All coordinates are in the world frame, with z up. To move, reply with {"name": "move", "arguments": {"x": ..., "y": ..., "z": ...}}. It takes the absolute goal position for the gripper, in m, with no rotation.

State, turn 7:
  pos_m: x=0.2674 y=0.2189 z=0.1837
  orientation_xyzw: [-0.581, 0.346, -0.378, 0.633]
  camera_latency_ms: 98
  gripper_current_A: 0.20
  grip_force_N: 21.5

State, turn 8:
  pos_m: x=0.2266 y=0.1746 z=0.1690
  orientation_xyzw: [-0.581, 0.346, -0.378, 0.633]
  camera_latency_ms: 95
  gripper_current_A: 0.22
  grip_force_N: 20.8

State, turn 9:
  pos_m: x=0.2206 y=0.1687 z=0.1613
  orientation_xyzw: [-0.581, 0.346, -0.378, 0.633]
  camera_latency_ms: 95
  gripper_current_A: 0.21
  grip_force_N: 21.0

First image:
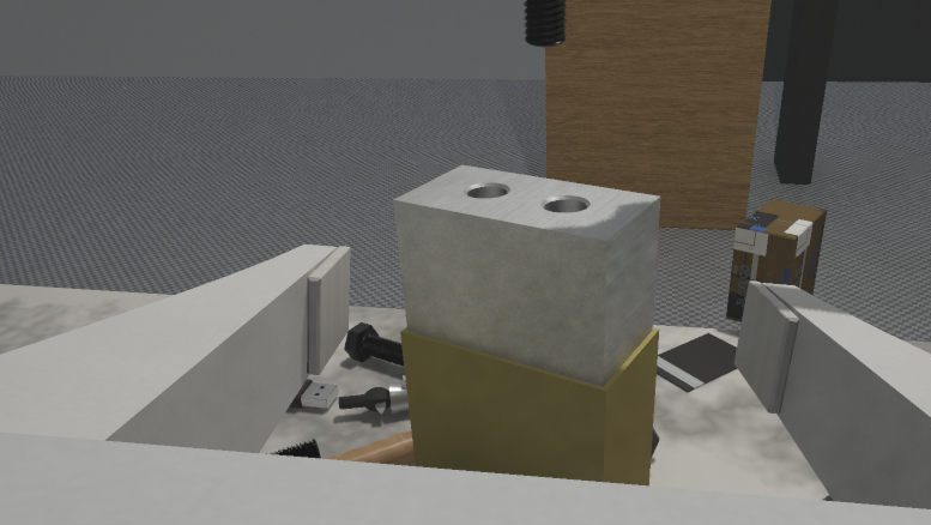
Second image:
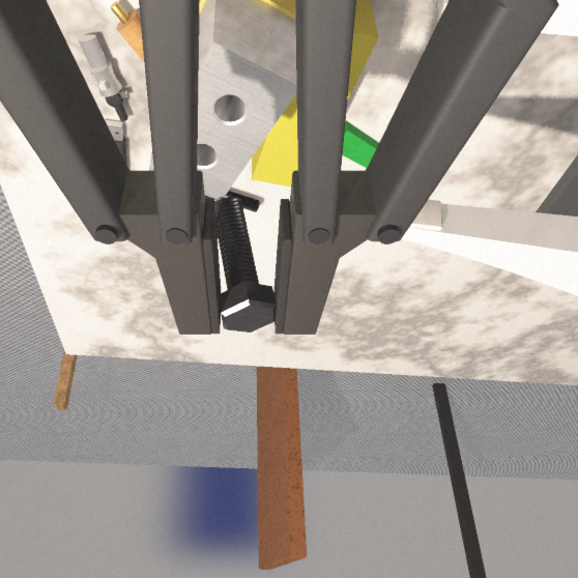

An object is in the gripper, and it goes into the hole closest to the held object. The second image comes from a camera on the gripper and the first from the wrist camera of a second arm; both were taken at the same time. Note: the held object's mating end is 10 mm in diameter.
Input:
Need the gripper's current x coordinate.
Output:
0.2206

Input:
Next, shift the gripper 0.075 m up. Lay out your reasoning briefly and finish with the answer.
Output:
Now at x=0.2206 y=0.1687 z=0.1613
Move by x=0.0000 y=0.0000 z=0.0750
x: 0.2206 + 0.0000 = 0.2206
y: 0.1687 + 0.0000 = 0.1687
z: 0.1613 + 0.0750 = 0.2363
So: {"name": "move", "arguments": {"x": 0.2206, "y": 0.1687, "z": 0.2363}}

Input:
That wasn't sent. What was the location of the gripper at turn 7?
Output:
x=0.2674 y=0.2189 z=0.1837

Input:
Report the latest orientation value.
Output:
[-0.581, 0.346, -0.378, 0.633]
